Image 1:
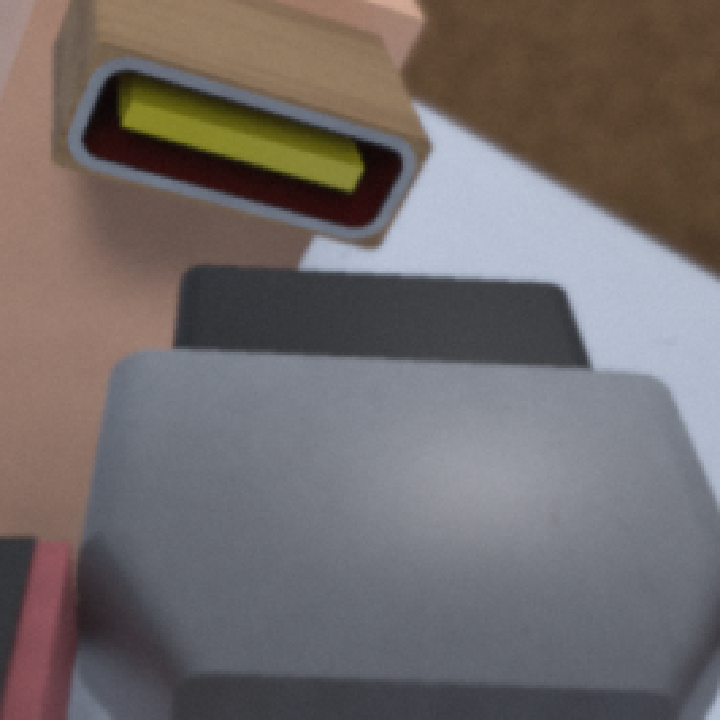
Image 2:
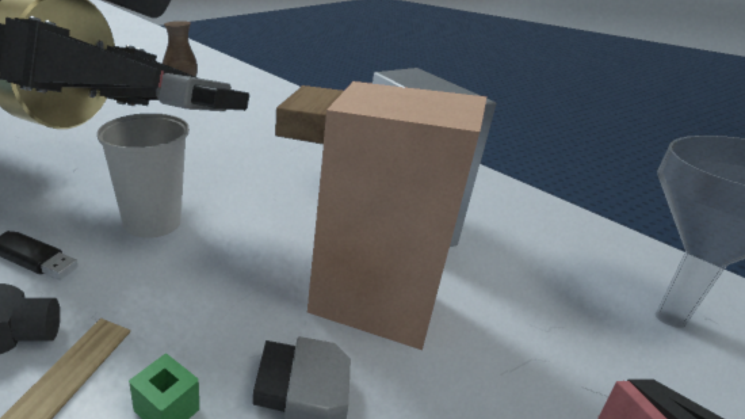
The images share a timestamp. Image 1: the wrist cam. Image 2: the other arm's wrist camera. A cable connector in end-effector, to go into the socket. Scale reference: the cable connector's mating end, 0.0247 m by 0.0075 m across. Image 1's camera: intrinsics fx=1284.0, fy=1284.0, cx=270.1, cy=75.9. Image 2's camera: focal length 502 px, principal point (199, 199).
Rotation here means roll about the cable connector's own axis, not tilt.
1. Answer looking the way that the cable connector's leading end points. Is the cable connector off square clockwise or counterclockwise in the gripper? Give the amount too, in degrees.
Clockwise, 3 deg
